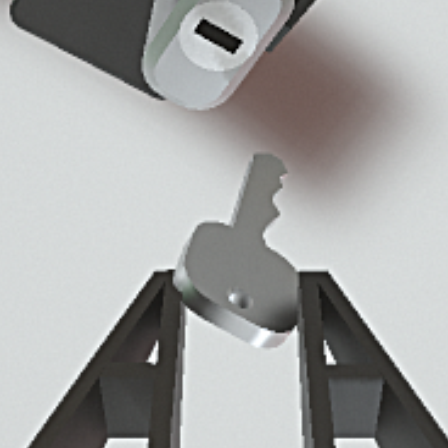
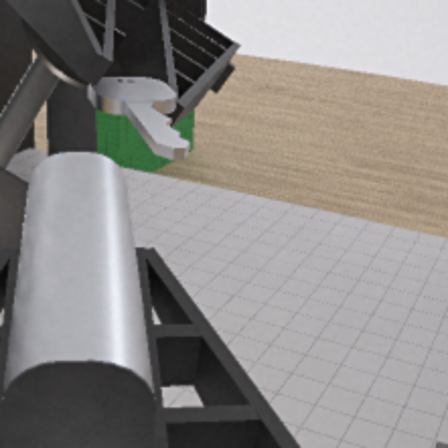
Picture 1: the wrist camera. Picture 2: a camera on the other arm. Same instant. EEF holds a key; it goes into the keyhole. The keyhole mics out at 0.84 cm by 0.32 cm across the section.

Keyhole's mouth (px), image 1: (218, 36)
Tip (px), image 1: (272, 161)
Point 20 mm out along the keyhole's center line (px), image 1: (214, 95)
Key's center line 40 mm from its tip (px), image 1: (237, 293)
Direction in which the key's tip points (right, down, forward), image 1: [0.12, -0.54, 0.83]
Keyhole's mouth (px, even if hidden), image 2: (77, 231)
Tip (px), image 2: (179, 153)
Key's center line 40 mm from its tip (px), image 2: (128, 91)
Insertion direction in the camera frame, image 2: [0.01, 0.45, -0.89]
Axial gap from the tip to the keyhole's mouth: 8 mm
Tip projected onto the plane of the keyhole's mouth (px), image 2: (183, 169)
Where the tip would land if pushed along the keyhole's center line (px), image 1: (271, 138)

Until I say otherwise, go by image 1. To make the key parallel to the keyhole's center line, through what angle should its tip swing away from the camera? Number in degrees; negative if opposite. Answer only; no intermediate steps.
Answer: -6.2

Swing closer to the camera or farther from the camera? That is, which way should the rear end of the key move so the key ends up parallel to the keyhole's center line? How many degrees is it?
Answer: Farther, 6.2 degrees

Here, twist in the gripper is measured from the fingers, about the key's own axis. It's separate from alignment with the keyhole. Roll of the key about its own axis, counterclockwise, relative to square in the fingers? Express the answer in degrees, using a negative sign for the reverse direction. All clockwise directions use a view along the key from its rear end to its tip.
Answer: -29.4

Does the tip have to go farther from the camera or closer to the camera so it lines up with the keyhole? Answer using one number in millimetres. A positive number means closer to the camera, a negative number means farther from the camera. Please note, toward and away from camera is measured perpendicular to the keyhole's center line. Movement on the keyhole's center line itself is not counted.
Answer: 21

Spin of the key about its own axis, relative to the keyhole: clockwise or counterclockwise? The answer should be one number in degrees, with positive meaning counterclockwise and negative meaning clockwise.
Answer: 3.3

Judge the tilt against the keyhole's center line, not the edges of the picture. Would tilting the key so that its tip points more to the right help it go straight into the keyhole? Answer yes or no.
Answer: no

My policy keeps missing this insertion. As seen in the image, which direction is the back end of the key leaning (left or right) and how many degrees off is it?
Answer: Left, 8.4 degrees
